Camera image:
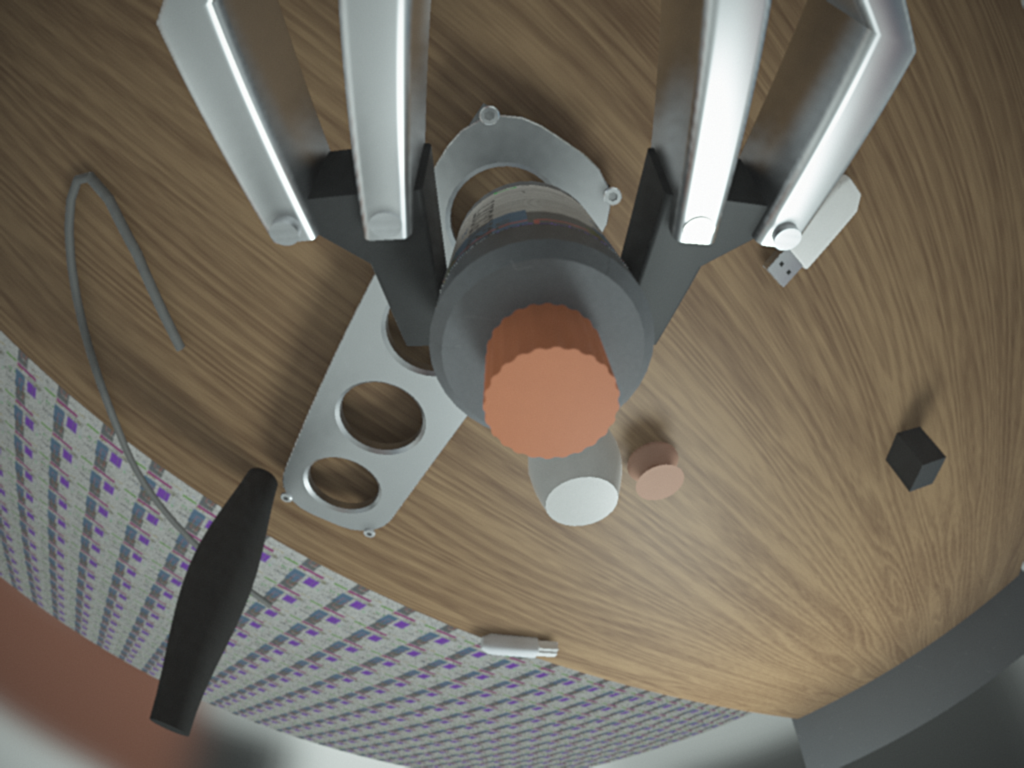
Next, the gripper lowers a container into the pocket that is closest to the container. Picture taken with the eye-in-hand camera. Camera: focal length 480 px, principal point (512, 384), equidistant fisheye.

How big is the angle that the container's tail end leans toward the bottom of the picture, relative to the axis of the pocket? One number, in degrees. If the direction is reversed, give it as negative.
-0.8
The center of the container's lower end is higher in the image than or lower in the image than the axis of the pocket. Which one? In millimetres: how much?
higher, 2.5 mm
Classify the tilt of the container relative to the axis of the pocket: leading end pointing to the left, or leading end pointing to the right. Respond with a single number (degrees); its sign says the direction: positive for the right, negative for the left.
0.9
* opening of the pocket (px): (504, 220)
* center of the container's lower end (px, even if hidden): (527, 247)
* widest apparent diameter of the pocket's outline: 110 px
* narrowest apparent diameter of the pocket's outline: 104 px
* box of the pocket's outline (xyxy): [450, 167, 559, 271]
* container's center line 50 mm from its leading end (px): (543, 350)
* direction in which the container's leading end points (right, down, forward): [-0.02, -0.55, 0.84]
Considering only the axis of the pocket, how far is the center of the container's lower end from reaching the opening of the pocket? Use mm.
Can't tell exactly when looking along the axis: roughly 27 to 43 mm. A side view would help.
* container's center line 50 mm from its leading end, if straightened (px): (548, 355)
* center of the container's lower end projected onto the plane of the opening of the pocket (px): (520, 212)
